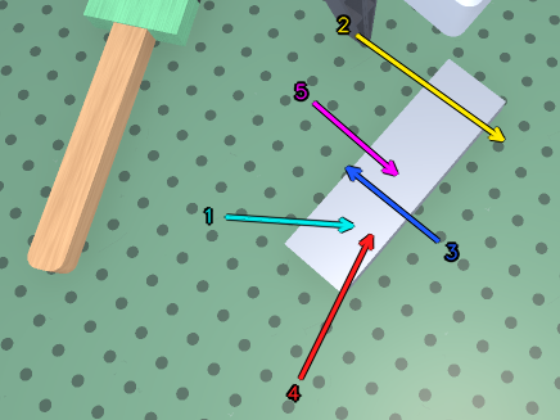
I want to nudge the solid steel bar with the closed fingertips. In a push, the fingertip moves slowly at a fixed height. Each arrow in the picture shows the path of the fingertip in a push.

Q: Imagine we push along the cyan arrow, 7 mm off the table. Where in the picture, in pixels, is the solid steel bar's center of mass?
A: (398, 174)

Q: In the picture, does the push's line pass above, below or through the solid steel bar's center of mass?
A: Below it

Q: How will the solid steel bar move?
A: It slides, and turns counterclockwise by about 20° (seen from above).
